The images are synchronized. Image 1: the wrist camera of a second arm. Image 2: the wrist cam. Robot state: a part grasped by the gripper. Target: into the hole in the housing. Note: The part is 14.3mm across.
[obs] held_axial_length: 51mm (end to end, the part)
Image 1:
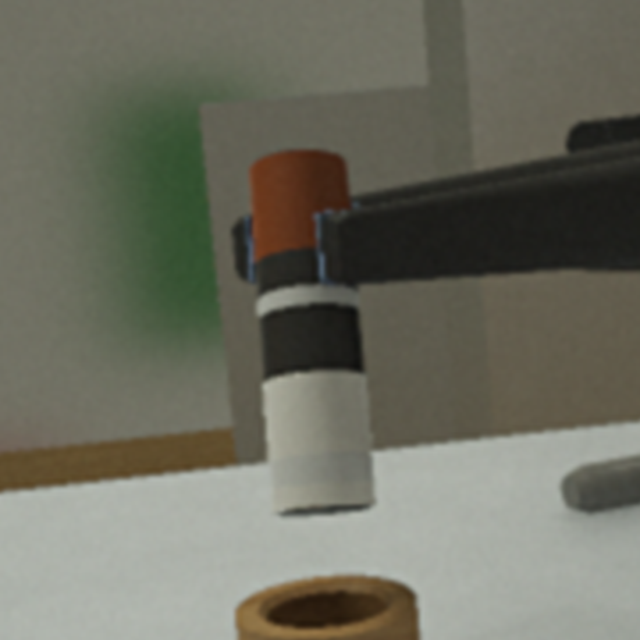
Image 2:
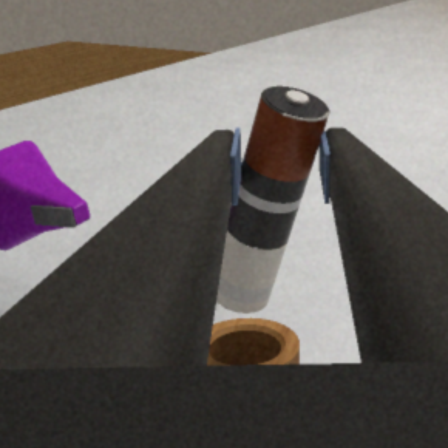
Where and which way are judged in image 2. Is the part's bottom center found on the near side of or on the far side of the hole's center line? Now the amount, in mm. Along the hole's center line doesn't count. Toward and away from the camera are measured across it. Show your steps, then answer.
Image 2: bottom at [238, 293], hole at [245, 344]
Image 1: bottom at [324, 511], hole at [325, 604]
Let g be the gap along the axis, d the offset away from image 2's camera, and s the offset to the right in image 2
s ≈ -1.1 mm
In image 2 it looks 11.4 mm out along the axis: 0.87 g + 0.5 d = 11.4
In image 1 it looks 1.1 mm across the axis (right is positive): -0.79 d - 0.61 s = 1.1
Solving: g = 13.4 mm, d = -0.5 mm
So: near side, 0.5 mm
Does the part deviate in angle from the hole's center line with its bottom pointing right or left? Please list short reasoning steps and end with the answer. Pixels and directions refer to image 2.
Bottom at [238, 293]
50 mm back along its center line: [296, 101]
If it were straight, that would be at [230, 77]
The difference has a component of 62.7 px right
At about 4.87 px/mm, that's 62.7 / 4.87 = 12.9 mm
Its top leans asin(12.9 / 50) = 15° that way, so its bottom points left
So: left
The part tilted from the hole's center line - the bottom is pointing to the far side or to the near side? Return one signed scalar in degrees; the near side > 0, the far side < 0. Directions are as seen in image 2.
-13
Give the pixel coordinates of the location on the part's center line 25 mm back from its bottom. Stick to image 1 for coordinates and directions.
[311, 334]
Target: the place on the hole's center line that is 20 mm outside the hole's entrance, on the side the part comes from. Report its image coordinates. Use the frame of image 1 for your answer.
[312, 464]
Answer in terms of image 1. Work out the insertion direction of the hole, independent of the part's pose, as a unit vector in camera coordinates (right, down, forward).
[0.09, 0.98, 0.17]
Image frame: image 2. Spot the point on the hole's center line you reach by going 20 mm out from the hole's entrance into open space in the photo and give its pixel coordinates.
[242, 265]
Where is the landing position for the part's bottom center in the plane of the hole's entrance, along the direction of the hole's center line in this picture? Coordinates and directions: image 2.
[240, 345]
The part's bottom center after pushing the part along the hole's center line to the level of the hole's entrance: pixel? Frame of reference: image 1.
[333, 604]
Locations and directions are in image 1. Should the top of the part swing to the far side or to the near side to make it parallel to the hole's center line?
near side
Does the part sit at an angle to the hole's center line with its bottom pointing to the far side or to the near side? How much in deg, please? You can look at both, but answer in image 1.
near side, 20°
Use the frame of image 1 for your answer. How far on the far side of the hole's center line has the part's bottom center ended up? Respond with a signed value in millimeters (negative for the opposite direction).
-0.6
